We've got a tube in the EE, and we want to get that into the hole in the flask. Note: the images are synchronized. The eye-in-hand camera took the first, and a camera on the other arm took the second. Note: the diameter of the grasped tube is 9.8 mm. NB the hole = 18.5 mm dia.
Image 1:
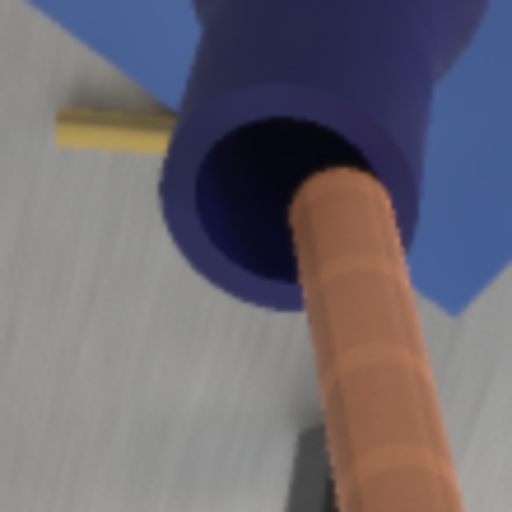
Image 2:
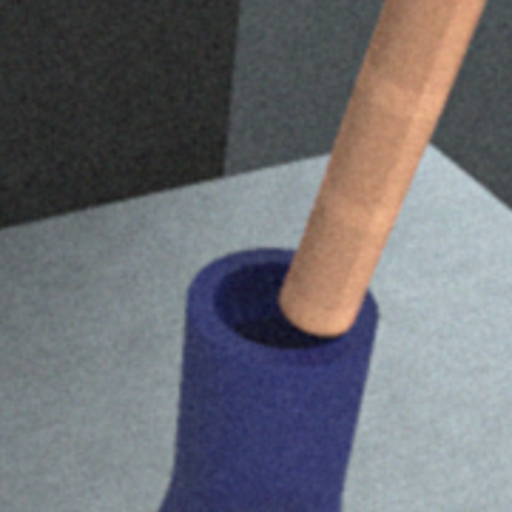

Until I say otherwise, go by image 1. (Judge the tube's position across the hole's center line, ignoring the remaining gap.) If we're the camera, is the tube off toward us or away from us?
toward us
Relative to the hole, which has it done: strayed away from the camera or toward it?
toward
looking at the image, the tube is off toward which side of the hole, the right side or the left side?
the right side
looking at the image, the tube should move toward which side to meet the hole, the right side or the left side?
the left side
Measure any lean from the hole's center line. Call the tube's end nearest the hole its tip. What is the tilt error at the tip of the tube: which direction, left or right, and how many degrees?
Left, 9.4°
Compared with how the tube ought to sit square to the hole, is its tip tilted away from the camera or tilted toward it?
Away from the camera
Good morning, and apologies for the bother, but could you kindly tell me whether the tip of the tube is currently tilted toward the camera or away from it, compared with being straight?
Away
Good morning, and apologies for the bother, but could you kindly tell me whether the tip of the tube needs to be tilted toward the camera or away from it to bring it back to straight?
Toward
